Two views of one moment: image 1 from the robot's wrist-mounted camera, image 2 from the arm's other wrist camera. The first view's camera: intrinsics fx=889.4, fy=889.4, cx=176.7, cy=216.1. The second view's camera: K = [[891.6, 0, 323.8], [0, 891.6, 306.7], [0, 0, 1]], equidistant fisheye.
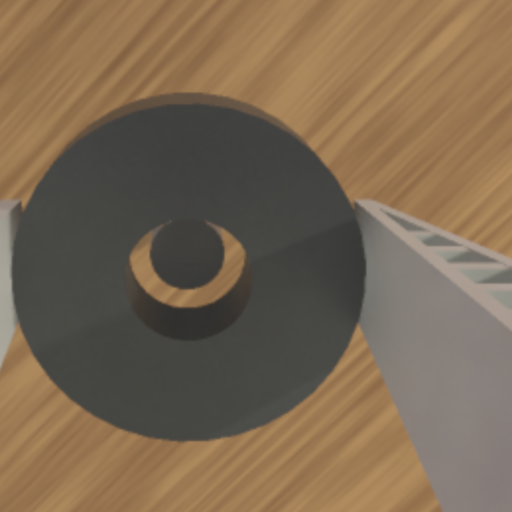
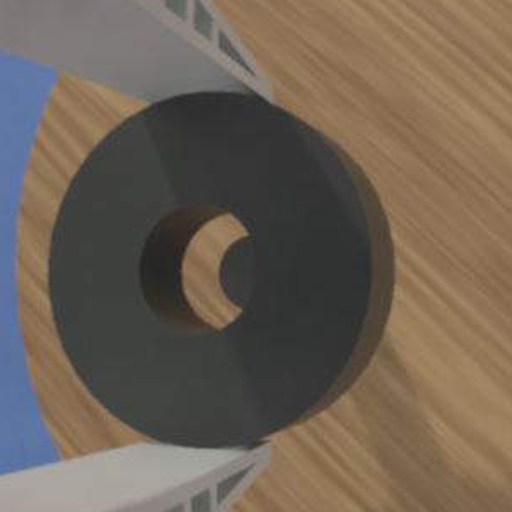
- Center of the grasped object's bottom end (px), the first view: (187, 253)
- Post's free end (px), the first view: (187, 254)
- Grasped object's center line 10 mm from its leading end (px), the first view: (188, 271)
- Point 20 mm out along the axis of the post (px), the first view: (188, 293)
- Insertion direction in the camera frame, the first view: [0.00, -0.25, 0.97]
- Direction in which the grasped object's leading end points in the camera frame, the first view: [0.00, -0.25, 0.97]
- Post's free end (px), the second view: (253, 273)
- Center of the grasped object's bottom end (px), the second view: (235, 272)
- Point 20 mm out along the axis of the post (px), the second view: (202, 268)
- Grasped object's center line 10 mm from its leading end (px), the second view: (209, 270)
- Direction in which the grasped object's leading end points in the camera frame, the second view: [0.30, 0.00, 0.95]
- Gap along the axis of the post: 4.4 mm
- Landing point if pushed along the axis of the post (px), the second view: (245, 273)
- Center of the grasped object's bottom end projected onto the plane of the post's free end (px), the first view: (187, 245)
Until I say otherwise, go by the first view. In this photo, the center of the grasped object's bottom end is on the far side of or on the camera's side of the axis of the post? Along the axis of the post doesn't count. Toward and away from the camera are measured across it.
Camera's side
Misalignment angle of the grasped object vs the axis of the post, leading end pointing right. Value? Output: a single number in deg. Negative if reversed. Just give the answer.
0.0
